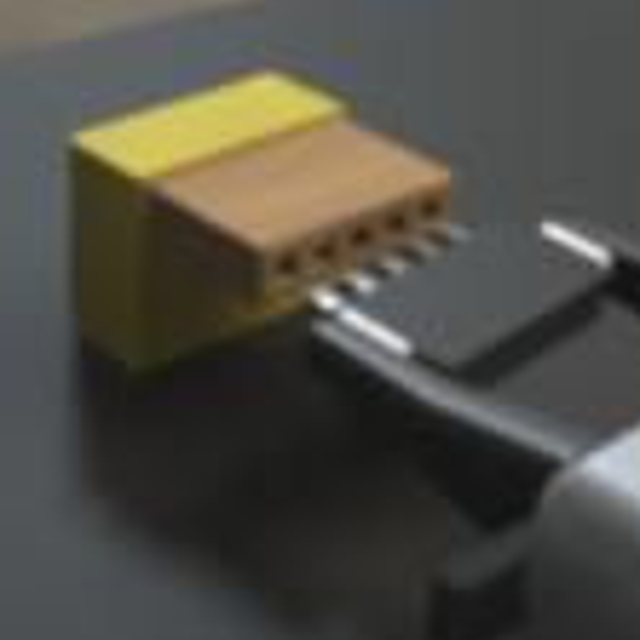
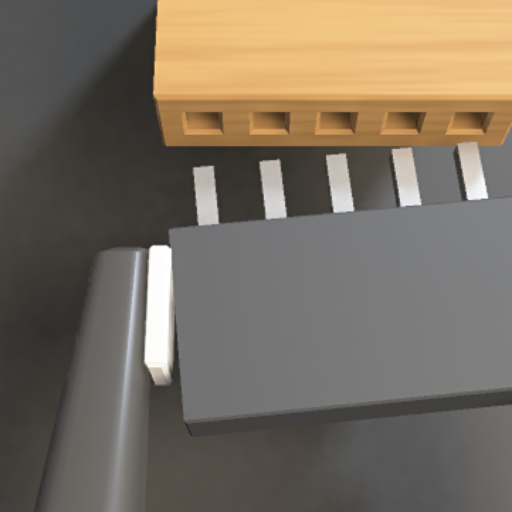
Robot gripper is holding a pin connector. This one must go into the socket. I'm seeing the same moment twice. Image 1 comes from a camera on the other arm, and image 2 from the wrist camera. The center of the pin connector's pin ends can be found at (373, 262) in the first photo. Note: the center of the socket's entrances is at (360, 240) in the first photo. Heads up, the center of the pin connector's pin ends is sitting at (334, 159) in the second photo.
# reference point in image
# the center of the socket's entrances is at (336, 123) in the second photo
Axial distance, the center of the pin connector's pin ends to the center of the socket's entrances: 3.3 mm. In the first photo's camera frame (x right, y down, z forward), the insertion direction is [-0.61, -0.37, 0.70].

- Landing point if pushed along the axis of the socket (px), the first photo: (359, 254)
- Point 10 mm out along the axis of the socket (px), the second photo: (338, 198)
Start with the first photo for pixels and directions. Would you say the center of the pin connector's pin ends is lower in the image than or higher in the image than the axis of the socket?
Lower
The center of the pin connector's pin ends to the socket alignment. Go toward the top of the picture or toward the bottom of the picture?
Up
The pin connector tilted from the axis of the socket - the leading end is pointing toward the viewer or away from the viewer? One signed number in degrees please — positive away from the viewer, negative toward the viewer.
-6
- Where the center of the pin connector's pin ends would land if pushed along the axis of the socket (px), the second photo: (334, 135)
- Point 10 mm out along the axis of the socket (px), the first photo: (404, 263)
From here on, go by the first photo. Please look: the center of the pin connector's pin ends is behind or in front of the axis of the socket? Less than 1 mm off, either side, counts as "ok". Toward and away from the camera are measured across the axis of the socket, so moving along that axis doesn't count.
Behind
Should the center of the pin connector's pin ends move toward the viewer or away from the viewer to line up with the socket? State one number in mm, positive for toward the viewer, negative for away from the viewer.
2
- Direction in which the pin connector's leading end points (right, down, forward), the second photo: [-0.10, -0.95, 0.29]
